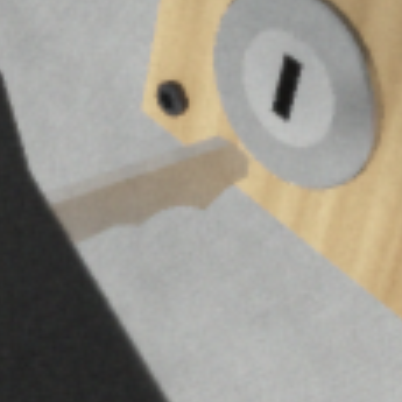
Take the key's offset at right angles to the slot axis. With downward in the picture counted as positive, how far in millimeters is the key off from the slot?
+5.9 mm

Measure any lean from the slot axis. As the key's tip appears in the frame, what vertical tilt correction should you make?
Tip tilted up

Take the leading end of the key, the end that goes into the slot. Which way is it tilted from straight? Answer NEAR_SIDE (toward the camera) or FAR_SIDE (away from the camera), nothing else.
FAR_SIDE

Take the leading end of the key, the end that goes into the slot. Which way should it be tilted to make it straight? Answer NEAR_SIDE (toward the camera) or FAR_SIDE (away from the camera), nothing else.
NEAR_SIDE

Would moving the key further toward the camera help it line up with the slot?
Yes

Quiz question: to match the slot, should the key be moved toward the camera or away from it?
Toward it

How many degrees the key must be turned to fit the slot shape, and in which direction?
10° clockwise

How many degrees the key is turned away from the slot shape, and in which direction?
10° counterclockwise

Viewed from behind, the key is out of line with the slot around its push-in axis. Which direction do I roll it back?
Clockwise
